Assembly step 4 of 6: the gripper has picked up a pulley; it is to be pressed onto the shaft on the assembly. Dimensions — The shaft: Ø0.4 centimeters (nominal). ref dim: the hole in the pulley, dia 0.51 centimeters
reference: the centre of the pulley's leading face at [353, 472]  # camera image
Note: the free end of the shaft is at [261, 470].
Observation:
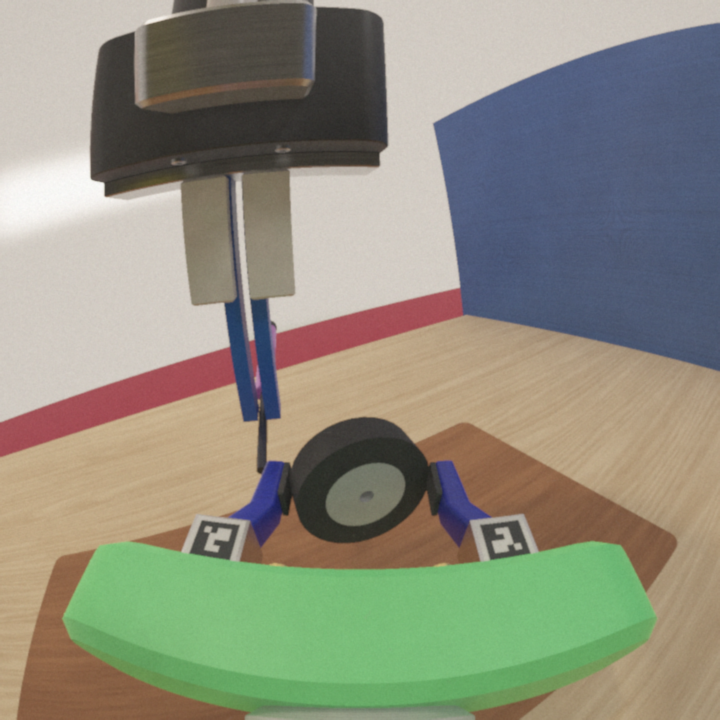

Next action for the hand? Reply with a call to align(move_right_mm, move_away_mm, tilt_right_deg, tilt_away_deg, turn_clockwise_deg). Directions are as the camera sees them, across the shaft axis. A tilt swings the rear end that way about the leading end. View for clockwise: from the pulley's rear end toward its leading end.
align(-33.4, -0.1, -8, 8, 0)

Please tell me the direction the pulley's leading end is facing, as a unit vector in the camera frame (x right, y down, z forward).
[-0.33, -0.34, 0.88]

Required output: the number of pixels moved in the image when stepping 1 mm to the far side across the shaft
1.9

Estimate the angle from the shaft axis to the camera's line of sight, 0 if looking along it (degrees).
47 degrees

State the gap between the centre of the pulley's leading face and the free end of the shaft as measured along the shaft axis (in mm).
5 mm

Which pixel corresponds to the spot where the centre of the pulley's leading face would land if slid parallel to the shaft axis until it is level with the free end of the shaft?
[350, 462]

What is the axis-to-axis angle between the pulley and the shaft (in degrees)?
11 degrees
